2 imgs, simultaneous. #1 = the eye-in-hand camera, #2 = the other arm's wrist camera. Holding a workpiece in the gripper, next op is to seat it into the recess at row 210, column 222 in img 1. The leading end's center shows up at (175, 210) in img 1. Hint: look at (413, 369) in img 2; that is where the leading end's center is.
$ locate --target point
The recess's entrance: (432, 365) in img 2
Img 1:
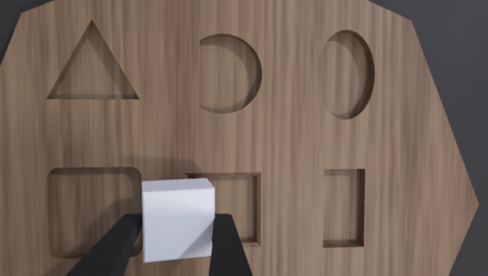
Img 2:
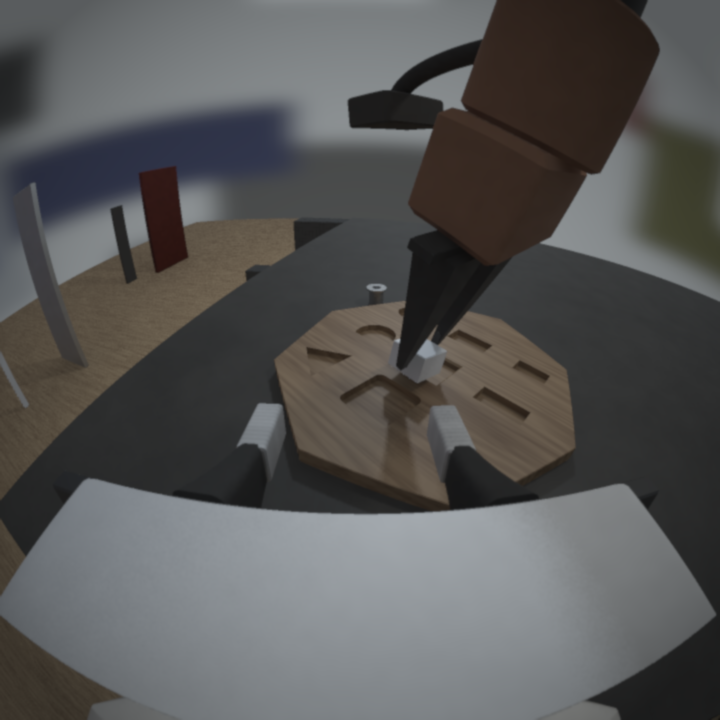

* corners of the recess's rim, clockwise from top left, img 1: (187, 176), (257, 175), (257, 243), (188, 245)
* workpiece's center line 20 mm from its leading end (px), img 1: (179, 224)
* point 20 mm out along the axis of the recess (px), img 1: (223, 222)
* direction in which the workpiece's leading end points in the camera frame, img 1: [-0.26, -0.10, 0.96]
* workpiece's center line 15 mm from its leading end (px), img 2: (419, 352)
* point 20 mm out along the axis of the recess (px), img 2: (435, 345)
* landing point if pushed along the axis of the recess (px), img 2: (413, 375)
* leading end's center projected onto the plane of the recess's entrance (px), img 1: (176, 207)

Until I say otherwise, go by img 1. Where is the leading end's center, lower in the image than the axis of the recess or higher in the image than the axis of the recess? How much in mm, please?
higher, 2.3 mm

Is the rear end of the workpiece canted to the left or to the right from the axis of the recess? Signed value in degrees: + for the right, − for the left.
+11

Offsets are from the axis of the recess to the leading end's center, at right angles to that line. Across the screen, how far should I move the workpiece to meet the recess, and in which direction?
23.2 mm to the right

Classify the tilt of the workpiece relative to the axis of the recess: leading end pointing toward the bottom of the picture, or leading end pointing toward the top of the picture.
up

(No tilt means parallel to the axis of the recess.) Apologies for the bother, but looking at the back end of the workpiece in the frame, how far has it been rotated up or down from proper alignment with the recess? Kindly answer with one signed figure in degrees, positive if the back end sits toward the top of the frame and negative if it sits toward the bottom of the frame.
-3°

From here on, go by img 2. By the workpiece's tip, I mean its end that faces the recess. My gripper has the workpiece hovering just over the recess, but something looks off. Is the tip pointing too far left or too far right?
Too far left.

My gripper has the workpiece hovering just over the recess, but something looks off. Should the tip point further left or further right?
Further right.
